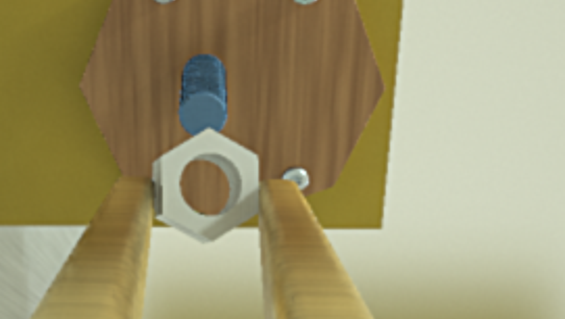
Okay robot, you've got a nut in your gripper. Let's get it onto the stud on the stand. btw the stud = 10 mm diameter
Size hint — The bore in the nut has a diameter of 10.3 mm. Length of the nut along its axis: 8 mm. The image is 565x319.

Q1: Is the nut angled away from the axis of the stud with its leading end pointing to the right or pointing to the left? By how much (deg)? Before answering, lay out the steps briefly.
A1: Leading end at x=200, y=189
10 mm back along its center line: x=212, y=183
If it were straight, that would be at x=199, y=215
The difference has a component of 12.3 px to the right
At about 6.23 px/mm, that's 12.3 / 6.23 = 2.0 mm
Its rear end leans asin(2.0 / 10) = 12° that way, so its leading end points to the left
Answer: 12° left
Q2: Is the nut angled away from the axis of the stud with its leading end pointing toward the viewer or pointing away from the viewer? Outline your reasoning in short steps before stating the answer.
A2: Leading end at x=200, y=189
10 mm back along its center line: x=212, y=183
If it were straight, that would be at x=199, y=215
The difference has a component of 28.3 px toward the viewer
At about 5.61 px/mm, that's 28.3 / 5.61 = 5.0 mm
Its rear end leans asin(5.0 / 10) = 30° that way, so its leading end points away from the viewer
Answer: Away
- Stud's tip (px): x=202, y=115
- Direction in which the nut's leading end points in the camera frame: [-0.19, 0.08, 0.98]
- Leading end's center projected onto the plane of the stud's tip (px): x=202, y=116
